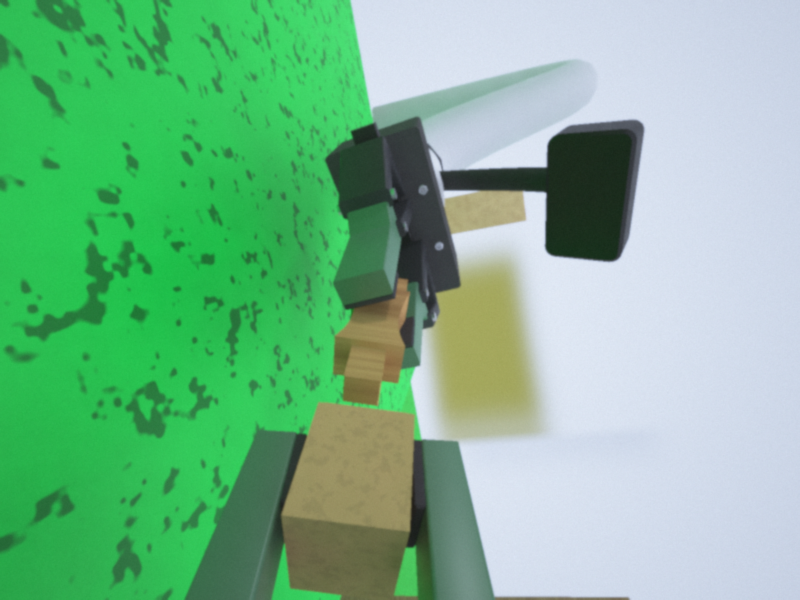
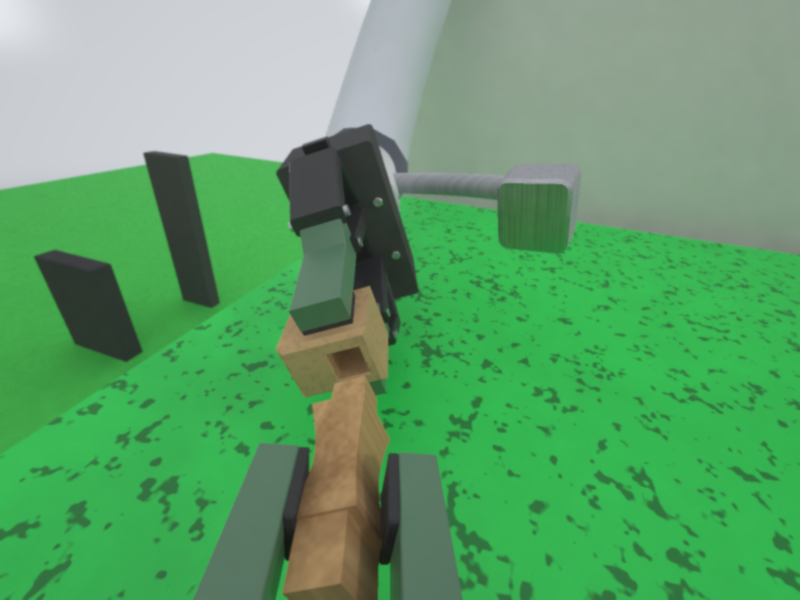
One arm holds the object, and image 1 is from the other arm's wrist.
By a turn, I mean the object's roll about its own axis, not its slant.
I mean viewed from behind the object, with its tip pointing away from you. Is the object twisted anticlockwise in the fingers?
yes
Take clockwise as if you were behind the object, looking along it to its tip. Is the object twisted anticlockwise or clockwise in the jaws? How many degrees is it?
25° anticlockwise
